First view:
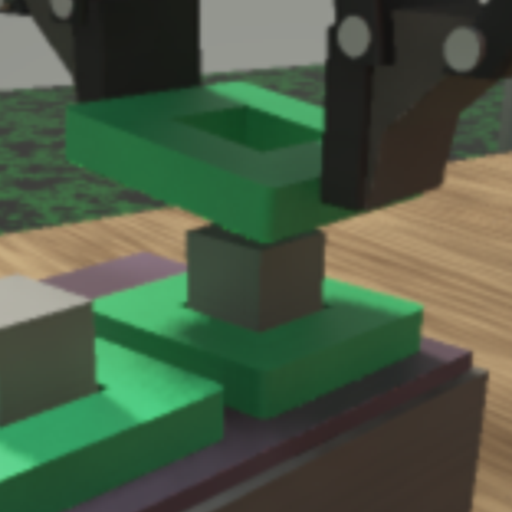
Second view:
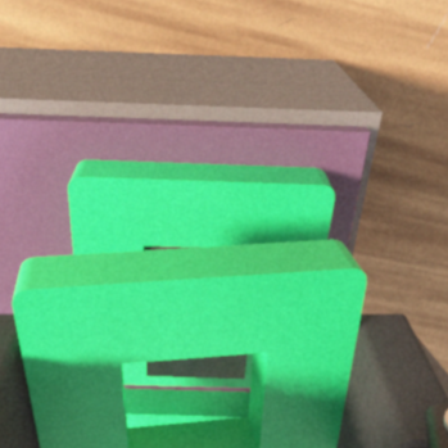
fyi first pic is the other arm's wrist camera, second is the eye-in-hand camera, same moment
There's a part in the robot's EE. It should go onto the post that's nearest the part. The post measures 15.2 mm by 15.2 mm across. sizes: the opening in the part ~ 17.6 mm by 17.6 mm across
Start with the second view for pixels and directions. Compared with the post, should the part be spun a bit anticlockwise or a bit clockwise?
clockwise

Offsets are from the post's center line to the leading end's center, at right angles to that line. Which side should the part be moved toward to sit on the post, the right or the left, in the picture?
right

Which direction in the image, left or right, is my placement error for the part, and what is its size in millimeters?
Left, 1 mm

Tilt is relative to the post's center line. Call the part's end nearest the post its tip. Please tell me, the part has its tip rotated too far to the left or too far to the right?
Too far to the left.
